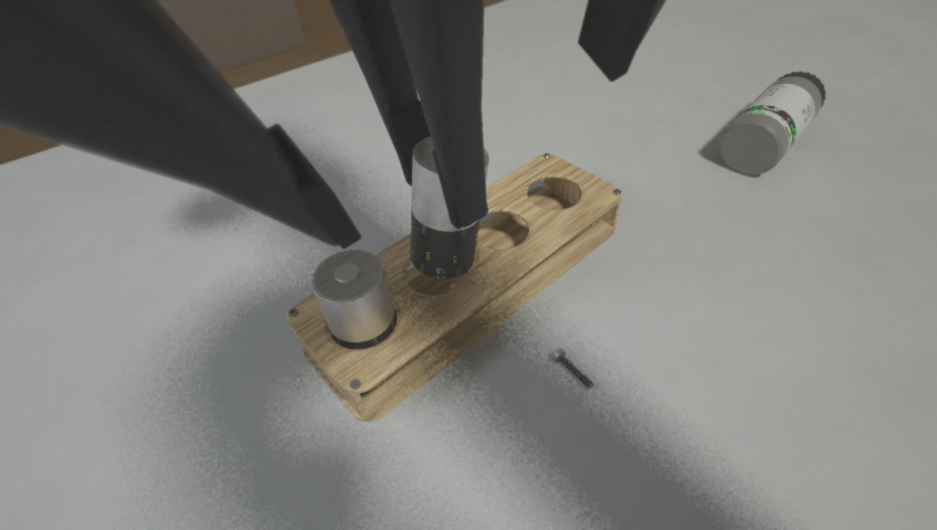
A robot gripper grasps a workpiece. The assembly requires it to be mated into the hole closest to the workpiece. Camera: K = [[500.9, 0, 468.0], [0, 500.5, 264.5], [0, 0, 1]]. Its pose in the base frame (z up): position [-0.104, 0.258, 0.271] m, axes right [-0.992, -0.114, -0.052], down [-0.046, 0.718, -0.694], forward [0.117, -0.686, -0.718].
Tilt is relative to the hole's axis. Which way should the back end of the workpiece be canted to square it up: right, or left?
It should be canted left.
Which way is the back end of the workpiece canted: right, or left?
It's canted right.
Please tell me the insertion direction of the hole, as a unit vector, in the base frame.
[0.00, 0.00, -1.00]
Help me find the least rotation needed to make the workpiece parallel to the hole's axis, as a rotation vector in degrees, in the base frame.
[-2, 9, 0]
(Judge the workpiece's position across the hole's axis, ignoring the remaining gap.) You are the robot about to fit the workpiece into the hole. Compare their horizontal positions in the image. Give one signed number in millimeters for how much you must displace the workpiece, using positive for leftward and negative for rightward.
+4 mm
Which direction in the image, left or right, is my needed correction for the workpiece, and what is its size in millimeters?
Left, 4 mm
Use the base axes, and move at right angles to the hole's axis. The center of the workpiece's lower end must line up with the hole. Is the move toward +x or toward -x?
+x
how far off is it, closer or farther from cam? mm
closer, 6 mm
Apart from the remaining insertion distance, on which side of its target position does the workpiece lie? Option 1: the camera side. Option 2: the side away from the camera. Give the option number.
1
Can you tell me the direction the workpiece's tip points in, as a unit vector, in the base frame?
[0.15, 0.04, -0.99]
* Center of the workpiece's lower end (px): (442, 256)
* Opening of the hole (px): (436, 270)
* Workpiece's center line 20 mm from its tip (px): (444, 226)
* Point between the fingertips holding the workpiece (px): (445, 196)
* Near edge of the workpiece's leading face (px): (445, 279)
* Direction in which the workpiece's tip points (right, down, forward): [-0.10, 0.71, 0.70]
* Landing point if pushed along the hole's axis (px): (444, 276)
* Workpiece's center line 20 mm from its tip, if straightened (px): (438, 226)
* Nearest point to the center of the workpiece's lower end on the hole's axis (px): (433, 249)
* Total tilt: 8.8 degrees
